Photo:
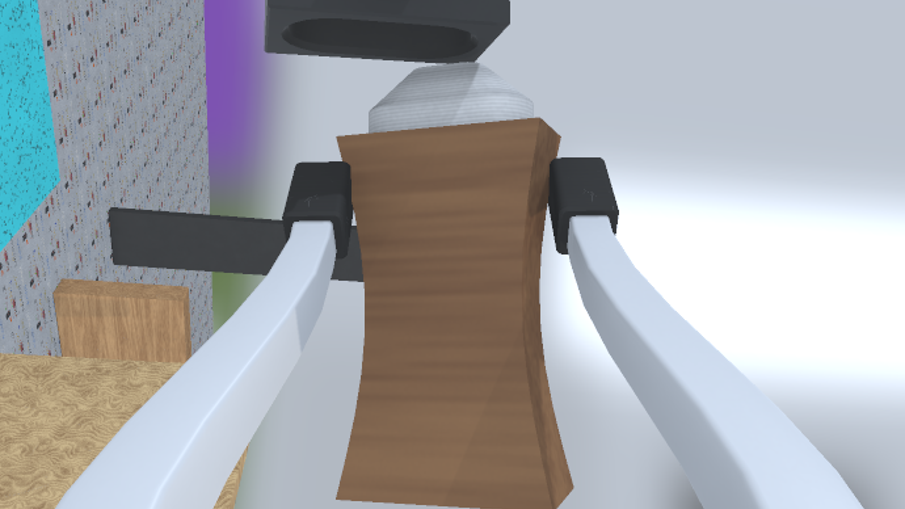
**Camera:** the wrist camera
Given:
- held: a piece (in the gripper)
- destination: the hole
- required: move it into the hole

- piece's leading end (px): (449, 69)
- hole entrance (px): (382, 40)
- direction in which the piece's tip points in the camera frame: [-0.02, -0.99, 0.13]
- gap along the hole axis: 2 mm
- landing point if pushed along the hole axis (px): (448, 57)
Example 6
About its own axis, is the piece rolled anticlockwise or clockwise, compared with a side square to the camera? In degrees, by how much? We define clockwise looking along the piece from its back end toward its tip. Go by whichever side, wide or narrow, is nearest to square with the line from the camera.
19.4° anticlockwise
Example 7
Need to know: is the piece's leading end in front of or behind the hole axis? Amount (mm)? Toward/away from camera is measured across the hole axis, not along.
9 mm behind
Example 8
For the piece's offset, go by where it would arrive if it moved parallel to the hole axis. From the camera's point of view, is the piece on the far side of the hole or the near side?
The far side
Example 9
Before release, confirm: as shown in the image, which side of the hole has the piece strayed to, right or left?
Right
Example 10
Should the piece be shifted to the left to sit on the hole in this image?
Yes
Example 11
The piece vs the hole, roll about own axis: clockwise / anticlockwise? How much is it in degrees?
33.7° anticlockwise
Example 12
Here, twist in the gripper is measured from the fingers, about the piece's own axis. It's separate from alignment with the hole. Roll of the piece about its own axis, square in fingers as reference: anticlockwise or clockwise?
anticlockwise
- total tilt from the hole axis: 0.0°
